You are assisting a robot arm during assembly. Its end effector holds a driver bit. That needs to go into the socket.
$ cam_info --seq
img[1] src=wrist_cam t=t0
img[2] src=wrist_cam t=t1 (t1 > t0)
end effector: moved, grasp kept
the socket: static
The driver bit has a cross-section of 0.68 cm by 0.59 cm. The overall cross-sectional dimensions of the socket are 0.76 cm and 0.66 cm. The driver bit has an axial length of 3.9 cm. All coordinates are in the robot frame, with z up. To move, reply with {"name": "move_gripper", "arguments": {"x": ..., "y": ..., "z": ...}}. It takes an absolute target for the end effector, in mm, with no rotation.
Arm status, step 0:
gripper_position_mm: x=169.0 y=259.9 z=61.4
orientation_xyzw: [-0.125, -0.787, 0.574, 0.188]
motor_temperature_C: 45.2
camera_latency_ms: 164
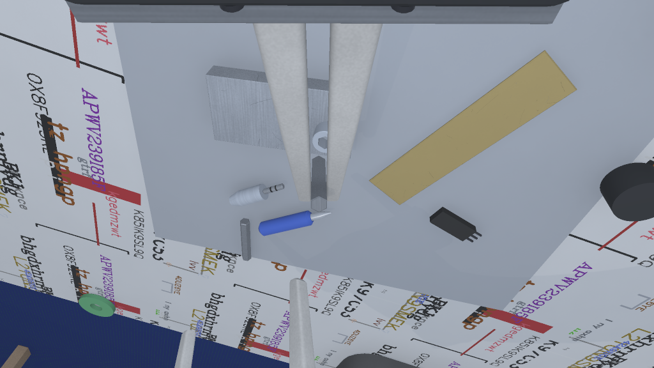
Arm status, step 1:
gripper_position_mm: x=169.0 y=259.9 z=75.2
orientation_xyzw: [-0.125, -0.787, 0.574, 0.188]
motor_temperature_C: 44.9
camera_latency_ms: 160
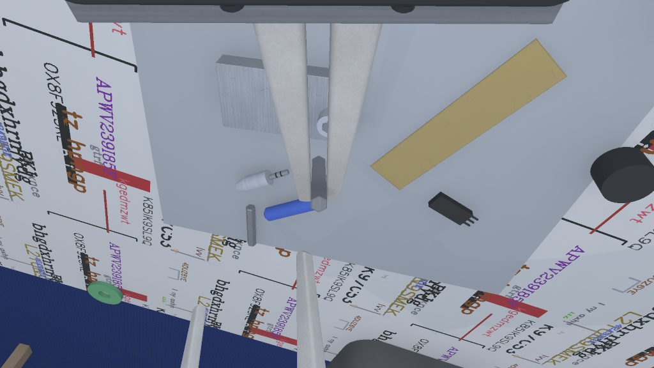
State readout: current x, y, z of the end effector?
x=169.0 y=259.9 z=75.2
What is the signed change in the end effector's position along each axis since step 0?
x=0.0 y=0.0 z=13.8
